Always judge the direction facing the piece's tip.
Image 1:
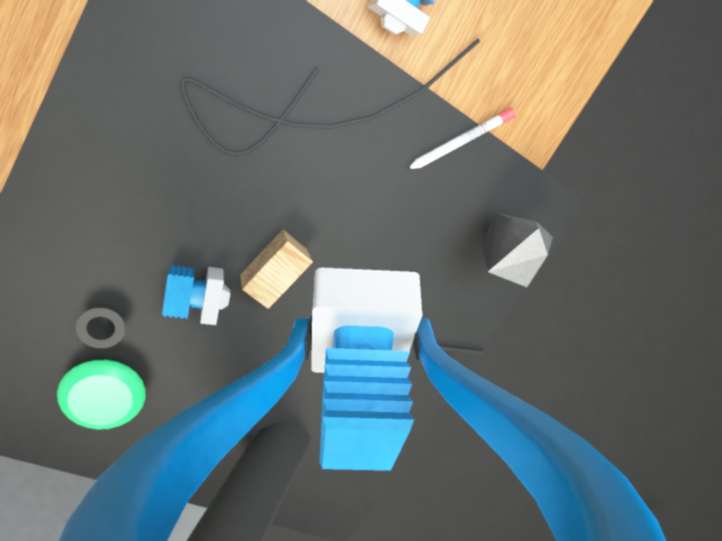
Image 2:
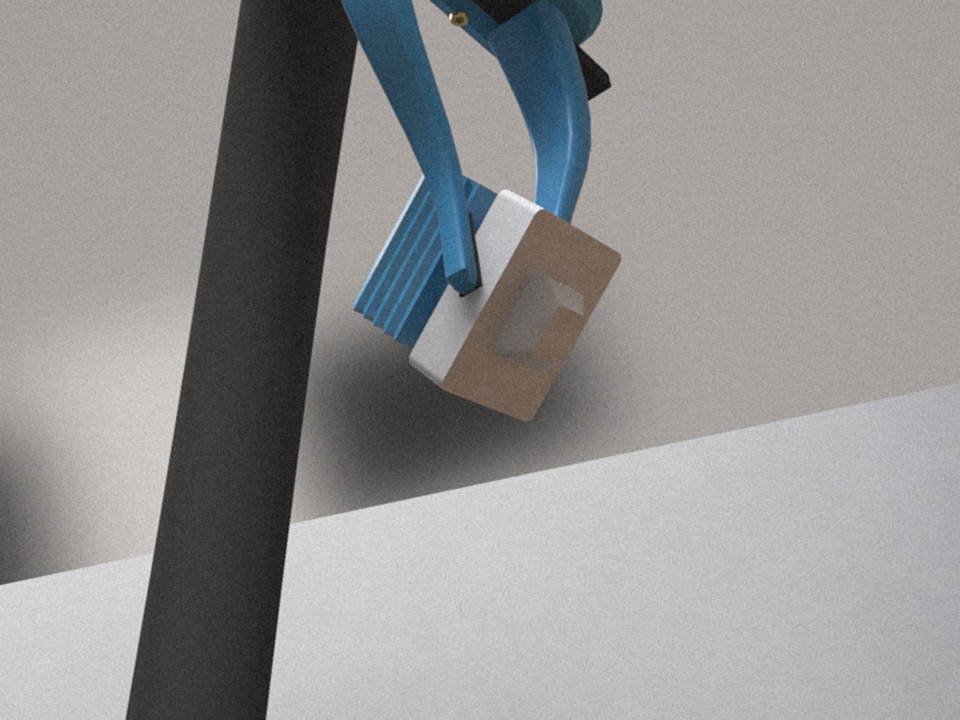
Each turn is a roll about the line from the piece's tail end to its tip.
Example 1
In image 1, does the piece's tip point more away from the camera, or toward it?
Away
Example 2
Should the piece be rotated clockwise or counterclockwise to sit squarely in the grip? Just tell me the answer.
Clockwise
